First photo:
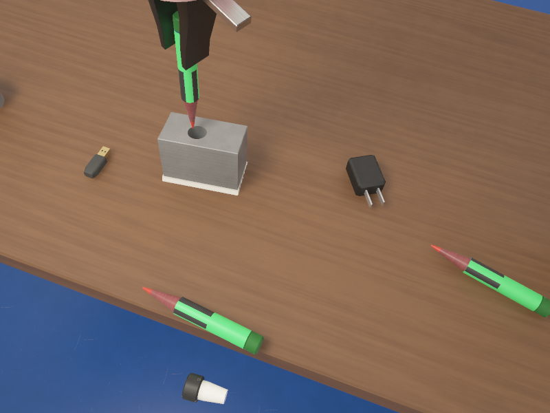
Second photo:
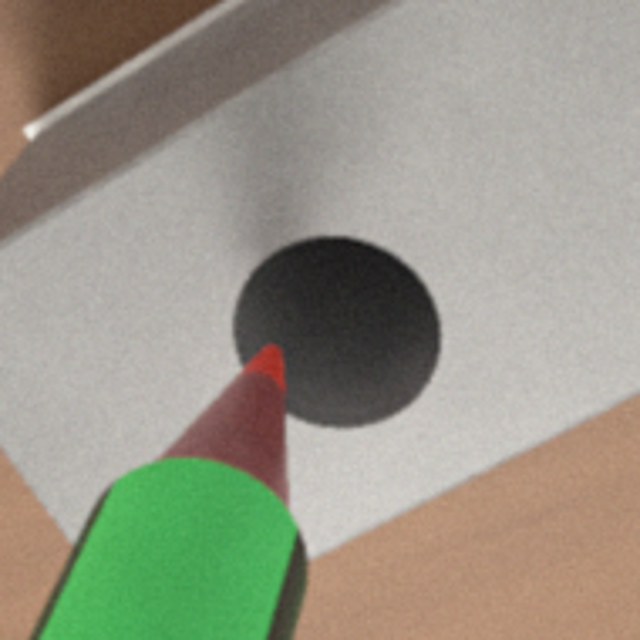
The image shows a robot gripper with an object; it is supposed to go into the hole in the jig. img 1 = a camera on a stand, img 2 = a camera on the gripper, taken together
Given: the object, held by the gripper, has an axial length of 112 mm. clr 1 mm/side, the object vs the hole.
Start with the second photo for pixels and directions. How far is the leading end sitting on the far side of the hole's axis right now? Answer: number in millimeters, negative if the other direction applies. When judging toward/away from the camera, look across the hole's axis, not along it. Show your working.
The second photo: leading end at (272, 353), hole at (336, 334)
The first photo: leading end at (192, 127), hole at (197, 132)
Let g be the gap along the axis, d the offset away from the second photo's camera, and s the offset to the right in the second photo
s ≈ -4.5 mm
In the second photo it looks 3.2 mm out along the axis: 0.41 g + 0.91 d + 0.03 s = 3.2
In the first photo it looks 4.6 mm out along the axis: 0.74 g - 0.23 d - 0.64 s = 4.6
Solving: g = 3.0 mm, d = 2.3 mm
So: 2.3
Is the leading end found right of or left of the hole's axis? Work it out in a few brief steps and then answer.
Leading end at (272, 353), hole at (336, 334)
Gap along the axis ≈ 3.1 mm
Pushed straight in, it lands at (277, 339)
Its miss has a component of 53.8 px left
Scale that way ≈ 11.82 px/mm
Offset = 53.8 / 11.82 = 4.6 mm
So: left
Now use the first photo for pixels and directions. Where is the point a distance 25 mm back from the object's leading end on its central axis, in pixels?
(191, 106)
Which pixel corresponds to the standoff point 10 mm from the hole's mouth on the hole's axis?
(196, 124)
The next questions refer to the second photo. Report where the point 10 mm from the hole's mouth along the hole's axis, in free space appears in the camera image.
(321, 382)
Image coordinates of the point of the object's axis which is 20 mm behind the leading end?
(232, 460)
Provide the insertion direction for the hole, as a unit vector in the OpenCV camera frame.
[0.19, -0.39, 0.90]
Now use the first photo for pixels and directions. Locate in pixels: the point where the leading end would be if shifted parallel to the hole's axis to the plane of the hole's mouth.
(193, 130)
